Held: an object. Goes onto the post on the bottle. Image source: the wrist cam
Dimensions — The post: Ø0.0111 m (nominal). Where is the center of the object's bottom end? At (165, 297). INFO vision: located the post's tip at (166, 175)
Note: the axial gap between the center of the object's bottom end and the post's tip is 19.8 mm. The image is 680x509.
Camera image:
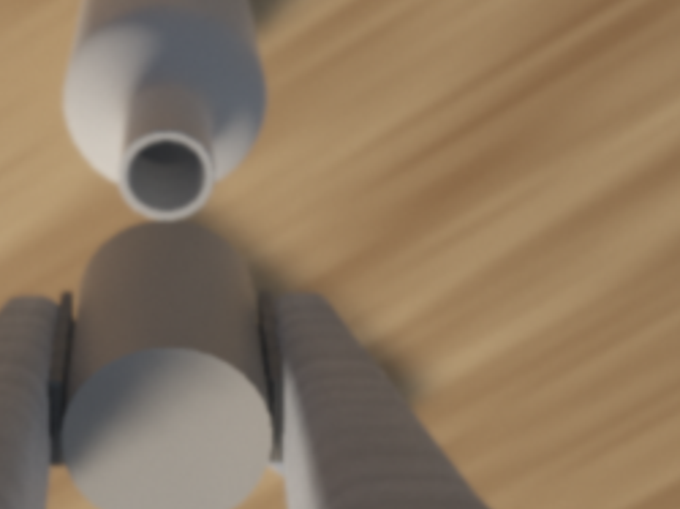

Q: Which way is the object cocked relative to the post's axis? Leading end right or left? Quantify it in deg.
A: 0°
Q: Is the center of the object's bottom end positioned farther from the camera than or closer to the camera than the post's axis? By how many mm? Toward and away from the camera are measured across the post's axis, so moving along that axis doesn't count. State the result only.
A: 3.7 mm farther
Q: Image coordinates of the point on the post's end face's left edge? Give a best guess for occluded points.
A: (117, 176)
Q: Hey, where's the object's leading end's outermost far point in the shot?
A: (166, 373)
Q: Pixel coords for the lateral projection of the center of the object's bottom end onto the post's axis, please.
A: (167, 263)
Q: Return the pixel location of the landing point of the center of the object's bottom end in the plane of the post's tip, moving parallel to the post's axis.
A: (165, 205)
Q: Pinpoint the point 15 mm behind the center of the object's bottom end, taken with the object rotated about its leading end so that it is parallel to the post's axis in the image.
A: (166, 387)
